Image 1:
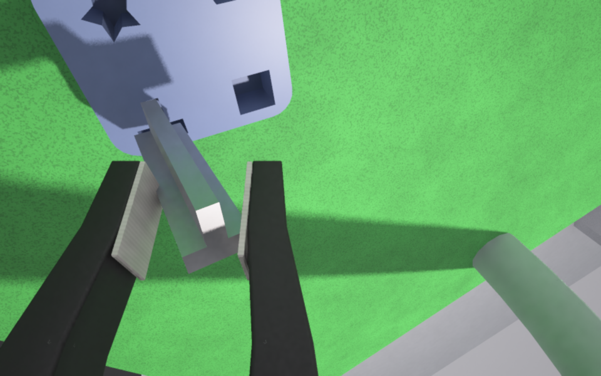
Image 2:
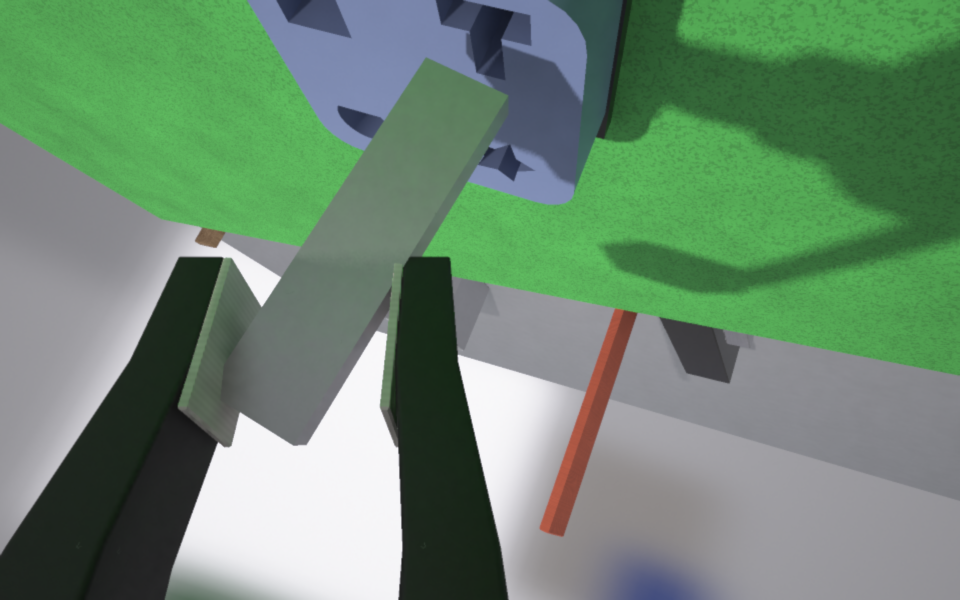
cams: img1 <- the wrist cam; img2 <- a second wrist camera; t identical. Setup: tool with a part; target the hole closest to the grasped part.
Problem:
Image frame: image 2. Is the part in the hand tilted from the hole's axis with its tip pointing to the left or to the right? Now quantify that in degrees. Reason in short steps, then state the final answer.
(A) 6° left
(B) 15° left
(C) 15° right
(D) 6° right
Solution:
Tip at (470, 103)
50 mm back along its center line: (350, 294)
If it were straight, that would be at (375, 304)
The difference has a component of 27.6 px to the left
At about 5.02 px/mm, that's 27.6 / 5.02 = 5.5 mm
Its rear end leans asin(5.5 / 50) = 6° that way, so its tip points to the right
So: D

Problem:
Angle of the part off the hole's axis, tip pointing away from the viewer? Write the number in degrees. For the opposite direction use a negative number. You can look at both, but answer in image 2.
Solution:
-6

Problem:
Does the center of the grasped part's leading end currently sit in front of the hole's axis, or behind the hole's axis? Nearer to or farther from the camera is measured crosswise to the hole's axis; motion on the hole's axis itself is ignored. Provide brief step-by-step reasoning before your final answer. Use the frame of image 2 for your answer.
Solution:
Image 2: tip at (470, 103), hole at (486, 43)
Image 1: tip at (155, 122), hole at (158, 120)
Let g be the gap along the axis, d the offset away from image 2's camera, and s the offset to the right in image 2
s ≈ 2.4 mm
In image 2 it looks 12.4 mm out along the axis: 0.79 g + 0.61 d - 0.01 s = 12.4
In image 1 it looks 0.6 mm out along the axis: 0.46 g - 0.87 d - 0.18 s = 0.6
Solving: g = 11.8 mm, d = 5.1 mm
So: behind

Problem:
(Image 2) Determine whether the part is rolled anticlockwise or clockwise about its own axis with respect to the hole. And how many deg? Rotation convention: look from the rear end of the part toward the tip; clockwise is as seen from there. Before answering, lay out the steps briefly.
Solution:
Across its tip, its midline runs from (432, 85) to (508, 121)
Matched to the hole, that would run from (433, 87) to (508, 119)
So it's rolled about 5° clockwise
So: 5° clockwise

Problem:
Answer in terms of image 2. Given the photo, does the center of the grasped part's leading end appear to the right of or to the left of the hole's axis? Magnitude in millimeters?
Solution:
2.4 mm right
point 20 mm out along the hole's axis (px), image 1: (162, 143)
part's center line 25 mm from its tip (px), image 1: (168, 147)
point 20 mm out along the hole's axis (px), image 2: (451, 117)
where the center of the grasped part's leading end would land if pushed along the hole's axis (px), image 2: (489, 62)
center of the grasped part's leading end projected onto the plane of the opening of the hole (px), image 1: (153, 110)

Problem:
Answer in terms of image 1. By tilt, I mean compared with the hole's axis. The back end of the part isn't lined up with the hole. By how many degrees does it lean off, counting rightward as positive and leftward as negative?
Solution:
+7°
